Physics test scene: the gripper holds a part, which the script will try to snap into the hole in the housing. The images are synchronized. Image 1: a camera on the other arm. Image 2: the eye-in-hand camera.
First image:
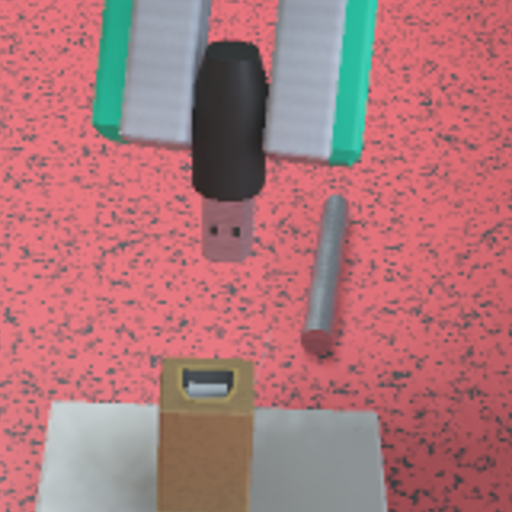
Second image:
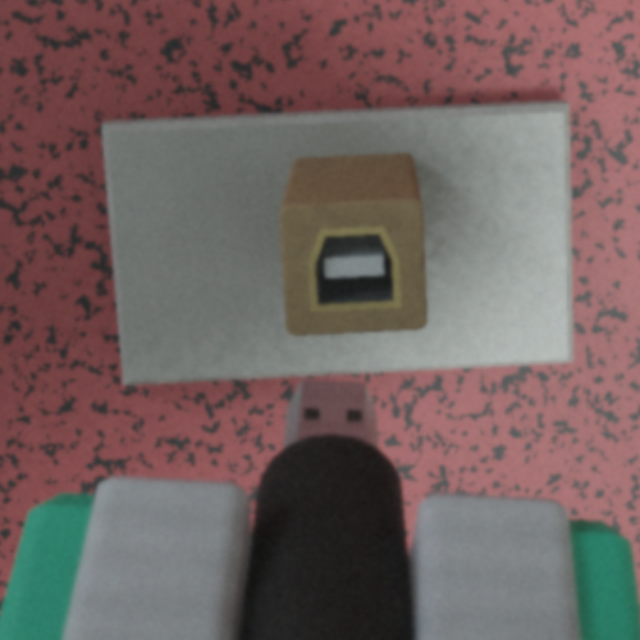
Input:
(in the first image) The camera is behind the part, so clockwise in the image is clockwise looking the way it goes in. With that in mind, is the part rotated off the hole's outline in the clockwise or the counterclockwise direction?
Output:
It's rotated off in the clockwise direction.
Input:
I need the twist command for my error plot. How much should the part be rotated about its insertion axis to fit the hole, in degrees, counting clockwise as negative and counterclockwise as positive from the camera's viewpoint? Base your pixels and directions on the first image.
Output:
6°
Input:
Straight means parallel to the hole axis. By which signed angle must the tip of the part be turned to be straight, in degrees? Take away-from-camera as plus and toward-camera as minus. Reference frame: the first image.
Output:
+5°
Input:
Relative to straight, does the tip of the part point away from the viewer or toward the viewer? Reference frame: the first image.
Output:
toward
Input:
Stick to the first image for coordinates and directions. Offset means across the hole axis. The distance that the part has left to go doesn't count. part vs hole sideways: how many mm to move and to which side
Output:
2.1 mm, left
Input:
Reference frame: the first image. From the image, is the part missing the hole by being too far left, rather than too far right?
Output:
No
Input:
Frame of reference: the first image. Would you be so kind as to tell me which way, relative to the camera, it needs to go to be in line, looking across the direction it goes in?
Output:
Toward the camera
